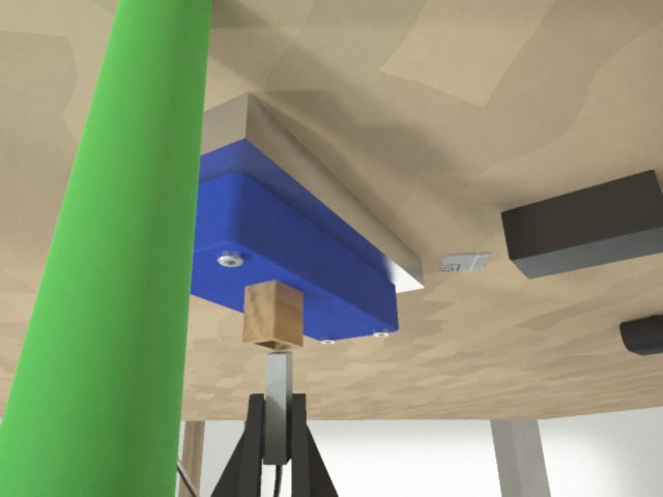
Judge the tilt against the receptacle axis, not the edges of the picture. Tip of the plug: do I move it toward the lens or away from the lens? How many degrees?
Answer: Away from the lens, 15°

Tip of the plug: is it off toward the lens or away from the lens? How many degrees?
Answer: Toward the lens, 15°

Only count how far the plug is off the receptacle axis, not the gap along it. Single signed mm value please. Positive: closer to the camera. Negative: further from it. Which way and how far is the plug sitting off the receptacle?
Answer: -3.1

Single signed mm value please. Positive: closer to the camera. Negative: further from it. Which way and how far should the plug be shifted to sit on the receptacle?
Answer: 3.1

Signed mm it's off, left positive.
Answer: -1.7 mm
